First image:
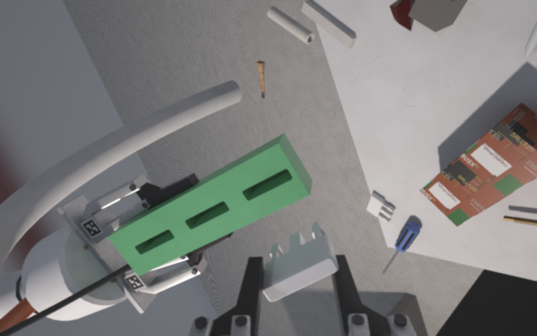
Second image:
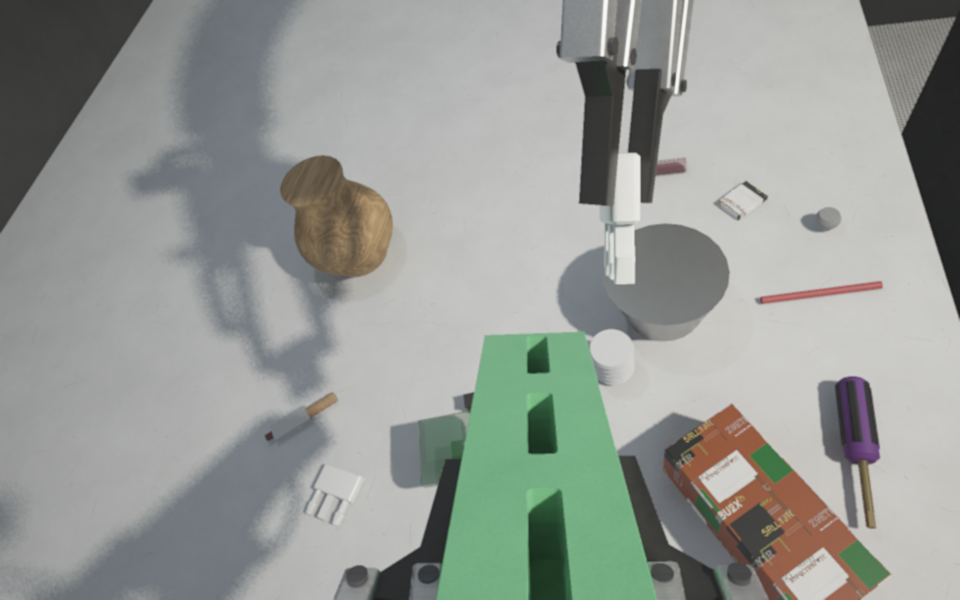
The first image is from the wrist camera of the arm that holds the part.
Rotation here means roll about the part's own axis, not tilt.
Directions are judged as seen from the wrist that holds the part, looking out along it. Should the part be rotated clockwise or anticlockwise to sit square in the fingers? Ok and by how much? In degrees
Clockwise, 27 degrees
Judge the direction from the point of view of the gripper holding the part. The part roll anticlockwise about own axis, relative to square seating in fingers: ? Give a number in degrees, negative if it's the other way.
+27
